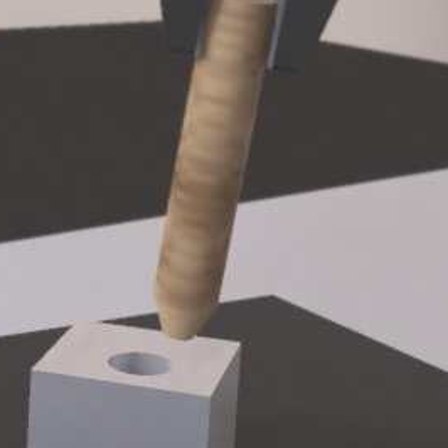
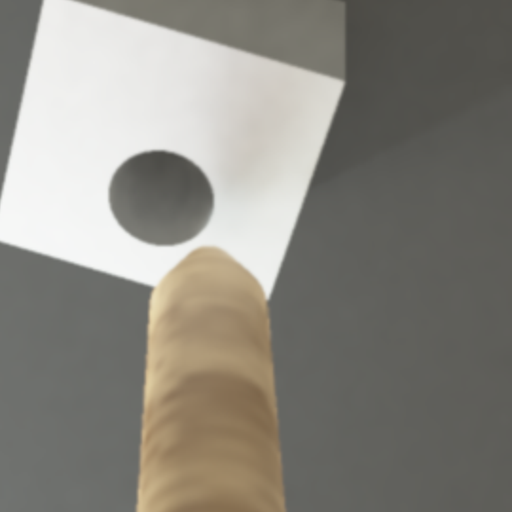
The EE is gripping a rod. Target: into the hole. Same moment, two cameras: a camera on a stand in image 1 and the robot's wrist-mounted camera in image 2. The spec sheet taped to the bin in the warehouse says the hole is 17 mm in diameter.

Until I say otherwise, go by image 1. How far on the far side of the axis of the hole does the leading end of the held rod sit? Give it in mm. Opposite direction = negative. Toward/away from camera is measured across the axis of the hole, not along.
-5.4

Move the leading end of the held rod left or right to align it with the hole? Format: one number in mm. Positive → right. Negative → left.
-9.0

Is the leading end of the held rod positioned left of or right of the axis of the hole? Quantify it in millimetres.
9.0 mm right

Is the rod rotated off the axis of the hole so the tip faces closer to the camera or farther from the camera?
farther

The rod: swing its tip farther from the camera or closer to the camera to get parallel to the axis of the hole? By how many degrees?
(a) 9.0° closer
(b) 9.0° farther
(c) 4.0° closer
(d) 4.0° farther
c

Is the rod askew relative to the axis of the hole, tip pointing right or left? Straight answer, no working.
left

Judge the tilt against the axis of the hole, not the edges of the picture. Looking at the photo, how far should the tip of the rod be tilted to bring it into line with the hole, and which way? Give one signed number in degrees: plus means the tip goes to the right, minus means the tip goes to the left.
6.7°
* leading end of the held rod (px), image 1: [178, 333]
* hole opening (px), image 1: [141, 363]
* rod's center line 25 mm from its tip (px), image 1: [196, 240]
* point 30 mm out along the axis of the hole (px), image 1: [147, 249]
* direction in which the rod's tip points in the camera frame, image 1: [-0.17, 0.97, 0.18]
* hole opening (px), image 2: [160, 199]
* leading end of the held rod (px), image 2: [208, 267]
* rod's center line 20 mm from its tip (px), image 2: [209, 350]
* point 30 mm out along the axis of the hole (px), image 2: [128, 298]
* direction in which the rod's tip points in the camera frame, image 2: [0.01, -0.50, 0.86]
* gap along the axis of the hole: 10.3 mm
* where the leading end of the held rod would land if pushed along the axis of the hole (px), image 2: [215, 235]
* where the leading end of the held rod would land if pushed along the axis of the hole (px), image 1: [176, 373]

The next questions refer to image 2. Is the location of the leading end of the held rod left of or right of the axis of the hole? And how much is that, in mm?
9.8 mm right

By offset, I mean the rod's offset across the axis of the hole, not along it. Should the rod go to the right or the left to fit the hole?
It should go to the left.
